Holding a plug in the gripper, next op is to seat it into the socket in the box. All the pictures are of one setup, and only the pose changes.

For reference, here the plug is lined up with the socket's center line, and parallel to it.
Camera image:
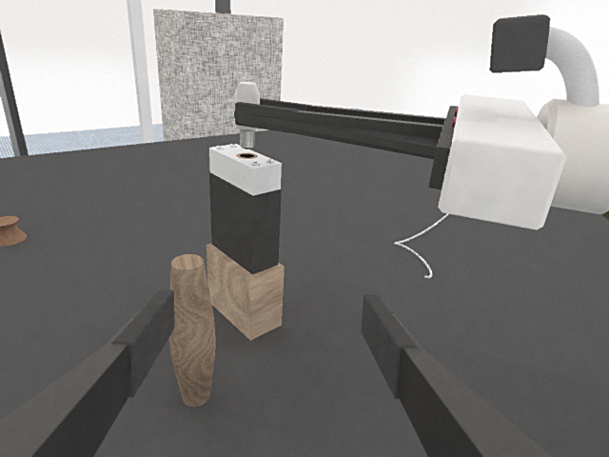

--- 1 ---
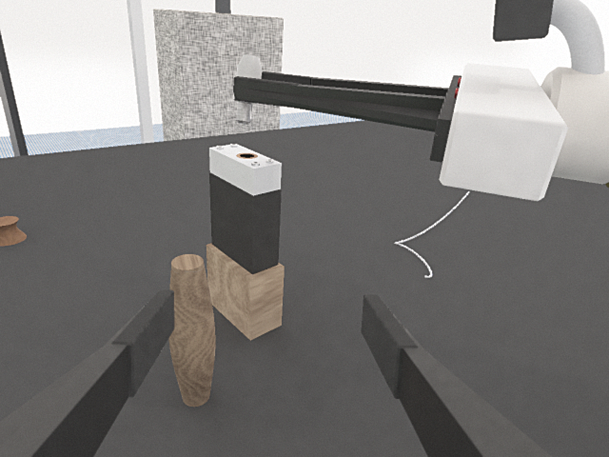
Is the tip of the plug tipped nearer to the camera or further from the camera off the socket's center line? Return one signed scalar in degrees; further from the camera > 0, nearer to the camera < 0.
-16
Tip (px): (242, 123)

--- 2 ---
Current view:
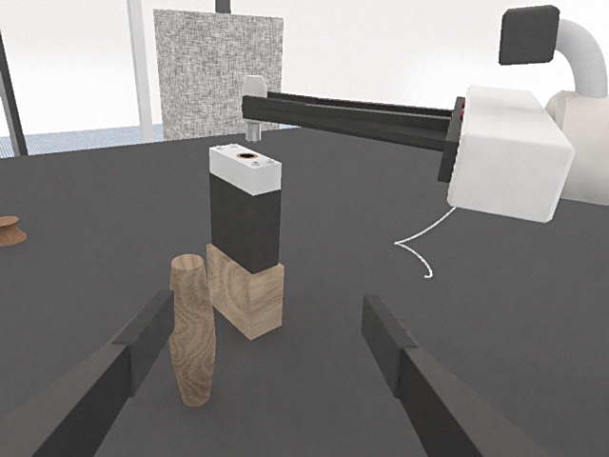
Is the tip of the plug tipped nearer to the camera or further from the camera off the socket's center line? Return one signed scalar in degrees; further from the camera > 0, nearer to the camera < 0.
-2
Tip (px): (253, 141)

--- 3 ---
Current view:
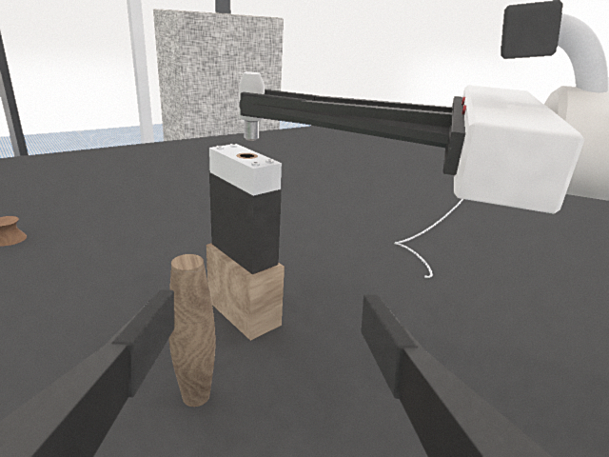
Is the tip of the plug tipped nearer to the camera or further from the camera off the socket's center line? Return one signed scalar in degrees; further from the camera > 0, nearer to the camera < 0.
0
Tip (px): (251, 139)

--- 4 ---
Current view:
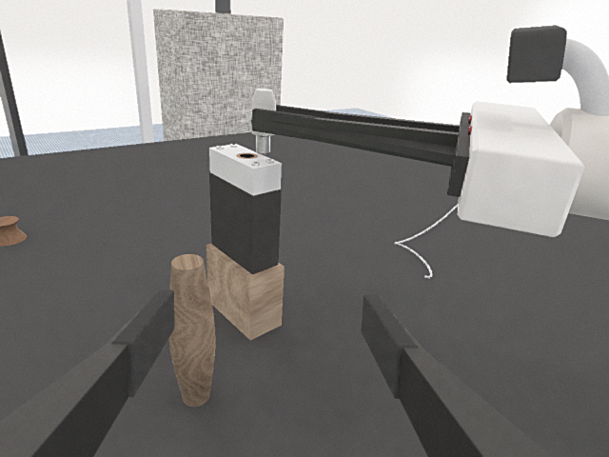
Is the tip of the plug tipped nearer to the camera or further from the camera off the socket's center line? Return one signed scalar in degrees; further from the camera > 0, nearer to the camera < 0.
0
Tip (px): (262, 153)

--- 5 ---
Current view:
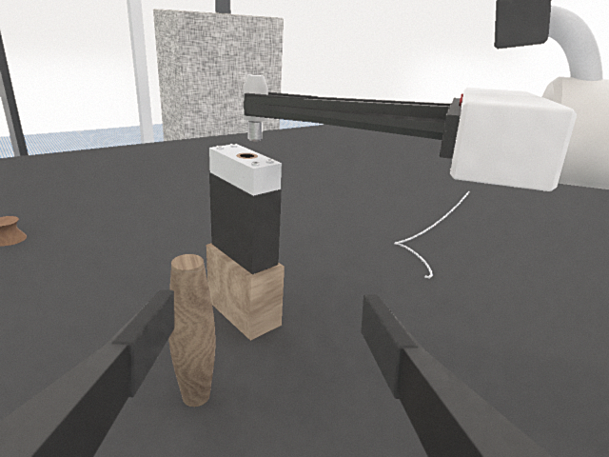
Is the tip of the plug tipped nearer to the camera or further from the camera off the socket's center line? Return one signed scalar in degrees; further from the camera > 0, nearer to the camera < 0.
-4
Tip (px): (255, 140)

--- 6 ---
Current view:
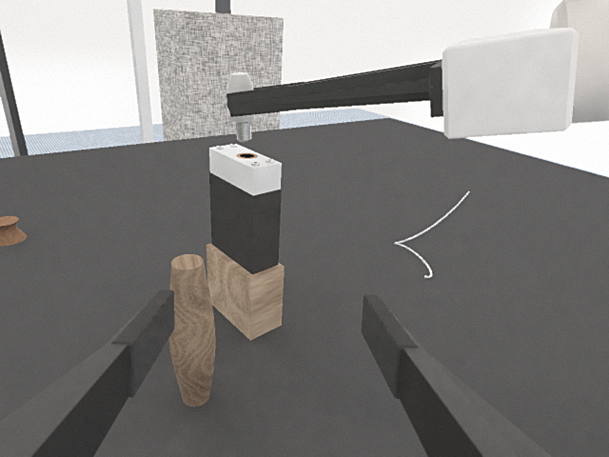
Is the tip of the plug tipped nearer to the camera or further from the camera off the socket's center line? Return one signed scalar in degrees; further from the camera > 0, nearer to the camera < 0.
1
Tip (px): (244, 140)

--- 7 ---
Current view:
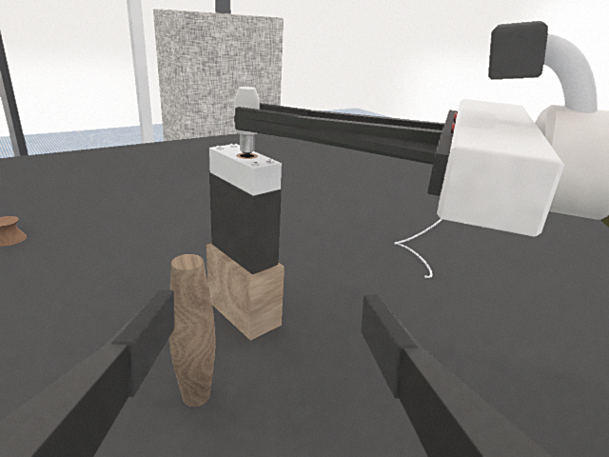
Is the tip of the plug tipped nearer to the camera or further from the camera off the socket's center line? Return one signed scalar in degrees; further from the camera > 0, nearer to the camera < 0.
1
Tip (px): (247, 152)
